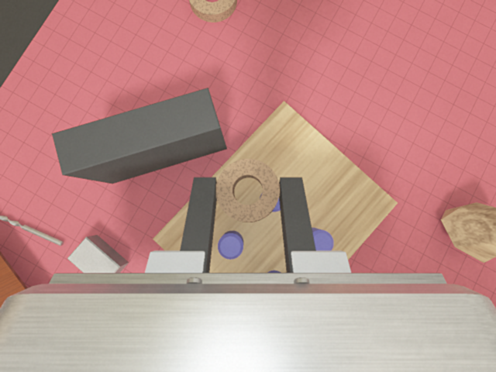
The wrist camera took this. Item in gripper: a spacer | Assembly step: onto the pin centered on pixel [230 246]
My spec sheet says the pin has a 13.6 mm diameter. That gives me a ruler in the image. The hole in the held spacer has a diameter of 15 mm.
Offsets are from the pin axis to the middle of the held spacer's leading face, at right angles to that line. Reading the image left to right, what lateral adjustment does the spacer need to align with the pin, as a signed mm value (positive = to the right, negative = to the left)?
-9 mm

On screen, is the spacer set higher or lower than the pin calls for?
higher

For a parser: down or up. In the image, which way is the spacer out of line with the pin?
up

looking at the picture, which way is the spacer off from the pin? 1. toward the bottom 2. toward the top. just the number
2
